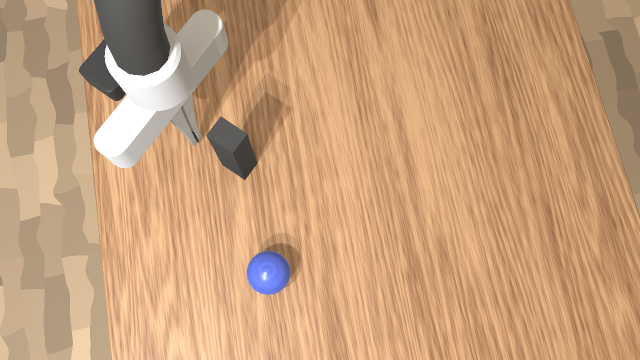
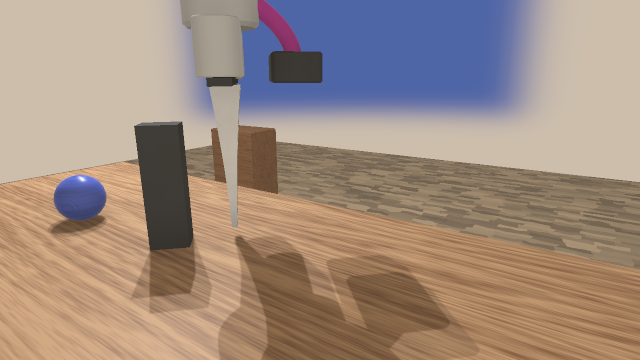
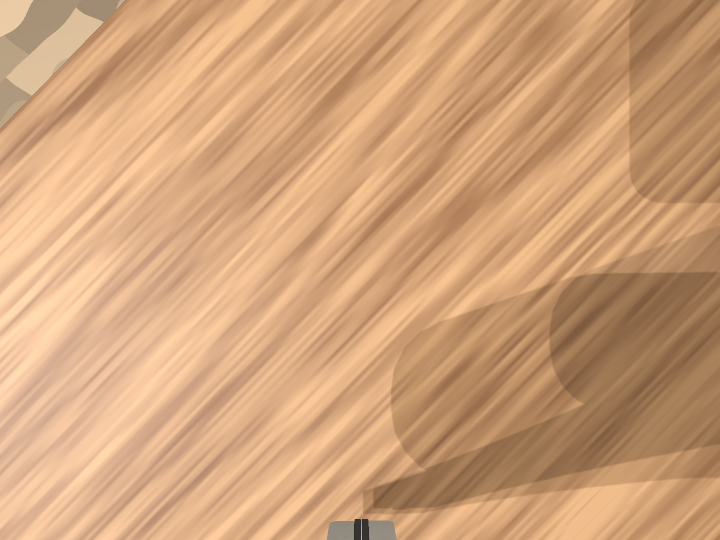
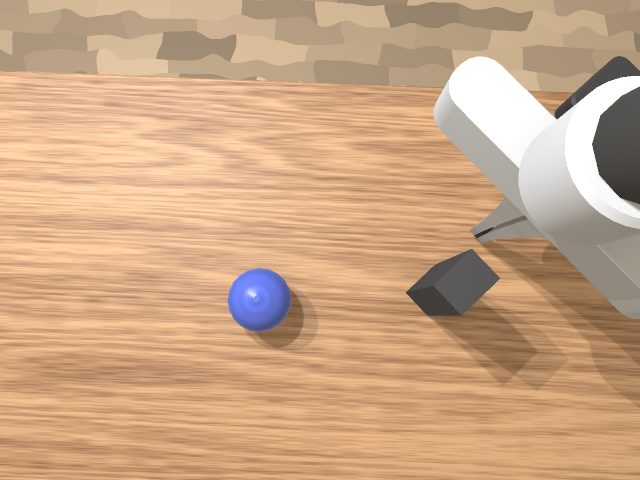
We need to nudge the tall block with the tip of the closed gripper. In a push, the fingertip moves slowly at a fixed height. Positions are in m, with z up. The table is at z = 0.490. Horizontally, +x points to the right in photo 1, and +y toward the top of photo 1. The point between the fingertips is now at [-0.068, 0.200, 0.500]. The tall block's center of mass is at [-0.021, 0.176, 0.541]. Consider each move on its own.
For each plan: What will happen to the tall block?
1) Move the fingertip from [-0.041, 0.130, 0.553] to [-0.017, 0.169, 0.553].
It starts to tip over.
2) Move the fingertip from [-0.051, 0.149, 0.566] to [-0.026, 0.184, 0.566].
It starts to tip over.
